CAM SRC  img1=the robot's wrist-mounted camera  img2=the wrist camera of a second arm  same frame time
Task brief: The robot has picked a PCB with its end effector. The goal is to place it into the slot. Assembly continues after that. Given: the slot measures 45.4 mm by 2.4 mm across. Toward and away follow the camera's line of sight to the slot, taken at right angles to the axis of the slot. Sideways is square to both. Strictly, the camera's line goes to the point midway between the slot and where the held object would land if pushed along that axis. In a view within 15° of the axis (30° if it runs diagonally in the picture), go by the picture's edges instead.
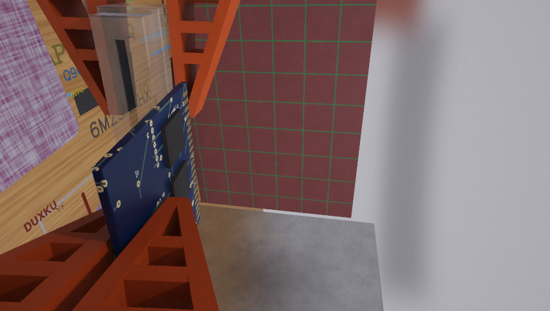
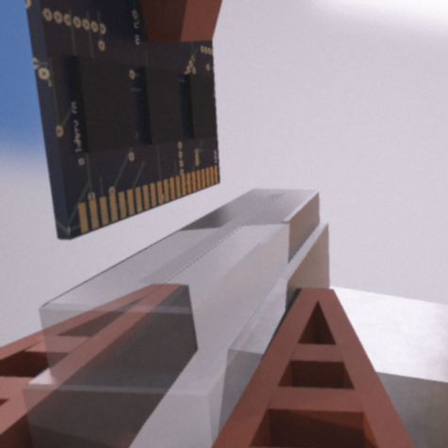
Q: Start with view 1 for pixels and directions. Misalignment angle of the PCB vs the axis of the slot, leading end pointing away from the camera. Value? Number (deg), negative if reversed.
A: -1
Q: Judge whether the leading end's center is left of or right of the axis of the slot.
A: right
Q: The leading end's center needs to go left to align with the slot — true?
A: yes
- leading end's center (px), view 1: [191, 156]
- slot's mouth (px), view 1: [134, 124]
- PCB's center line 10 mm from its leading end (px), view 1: [181, 174]
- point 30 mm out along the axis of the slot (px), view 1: [73, 181]
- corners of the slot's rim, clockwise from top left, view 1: [114, 39], [124, 39], [150, 191], [142, 191]
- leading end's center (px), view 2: [161, 204]
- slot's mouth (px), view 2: [234, 224]
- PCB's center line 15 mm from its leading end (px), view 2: [153, 110]
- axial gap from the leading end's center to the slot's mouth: 0.0006 m
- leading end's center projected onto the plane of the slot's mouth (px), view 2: [162, 207]
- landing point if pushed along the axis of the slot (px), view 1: [192, 155]
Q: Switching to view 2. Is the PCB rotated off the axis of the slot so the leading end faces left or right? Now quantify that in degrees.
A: 1° left
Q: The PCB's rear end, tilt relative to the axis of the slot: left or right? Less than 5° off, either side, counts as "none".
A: none
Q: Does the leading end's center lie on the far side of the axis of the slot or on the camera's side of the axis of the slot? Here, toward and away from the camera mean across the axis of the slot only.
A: far side
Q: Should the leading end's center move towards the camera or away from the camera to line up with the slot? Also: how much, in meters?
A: 0.0150 m towards
